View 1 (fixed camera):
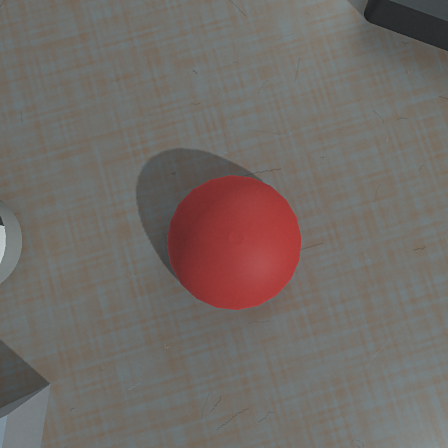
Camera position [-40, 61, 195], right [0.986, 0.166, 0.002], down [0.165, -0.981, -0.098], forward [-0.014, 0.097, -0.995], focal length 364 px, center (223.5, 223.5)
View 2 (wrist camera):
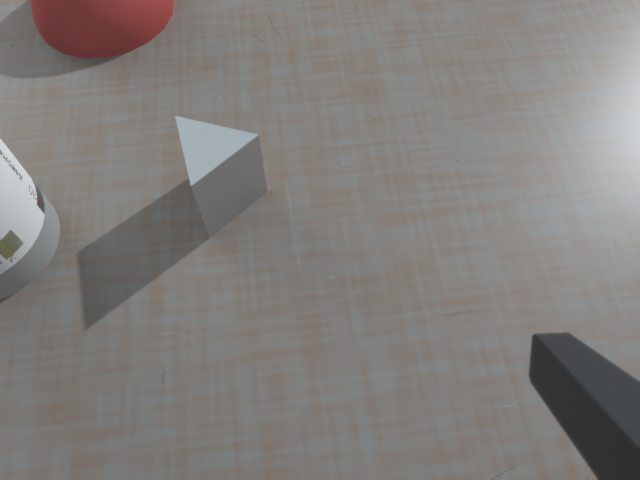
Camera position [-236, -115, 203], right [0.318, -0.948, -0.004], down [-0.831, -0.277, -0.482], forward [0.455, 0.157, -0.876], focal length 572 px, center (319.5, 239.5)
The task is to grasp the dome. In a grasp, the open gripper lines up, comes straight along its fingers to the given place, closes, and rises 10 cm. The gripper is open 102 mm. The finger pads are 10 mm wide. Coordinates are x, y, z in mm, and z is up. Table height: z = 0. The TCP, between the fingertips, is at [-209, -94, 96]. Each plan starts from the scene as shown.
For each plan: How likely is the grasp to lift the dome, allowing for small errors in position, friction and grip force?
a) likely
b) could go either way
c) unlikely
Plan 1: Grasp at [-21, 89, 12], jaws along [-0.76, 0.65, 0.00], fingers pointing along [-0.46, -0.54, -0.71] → c
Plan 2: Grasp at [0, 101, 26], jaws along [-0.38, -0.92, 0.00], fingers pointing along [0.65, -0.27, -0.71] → c
